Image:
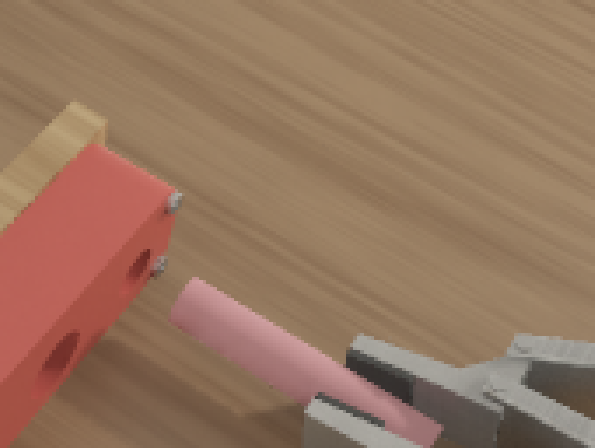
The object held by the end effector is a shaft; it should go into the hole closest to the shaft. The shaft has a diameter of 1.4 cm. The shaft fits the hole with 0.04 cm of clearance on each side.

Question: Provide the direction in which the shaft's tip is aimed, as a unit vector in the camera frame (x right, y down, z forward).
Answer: [-0.82, -0.52, 0.26]
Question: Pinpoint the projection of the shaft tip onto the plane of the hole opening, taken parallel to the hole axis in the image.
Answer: x=137, y=271
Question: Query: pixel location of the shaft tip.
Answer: x=183, y=299
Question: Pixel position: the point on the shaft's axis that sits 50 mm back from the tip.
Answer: x=347, y=399
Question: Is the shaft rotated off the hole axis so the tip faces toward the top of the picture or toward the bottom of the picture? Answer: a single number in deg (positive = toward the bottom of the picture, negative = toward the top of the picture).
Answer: 0.2
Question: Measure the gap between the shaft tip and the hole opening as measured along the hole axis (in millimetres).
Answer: 14.6 mm
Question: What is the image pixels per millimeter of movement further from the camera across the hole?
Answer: 0.9
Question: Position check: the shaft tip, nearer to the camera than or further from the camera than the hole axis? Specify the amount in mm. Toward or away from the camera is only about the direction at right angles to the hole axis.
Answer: Can't tell exactly from this view: probably between 12.0 mm nearer and 4.0 mm further. A closer look or another angle would help.
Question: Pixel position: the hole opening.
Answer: x=136, y=271
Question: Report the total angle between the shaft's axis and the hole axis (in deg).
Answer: 0.2°
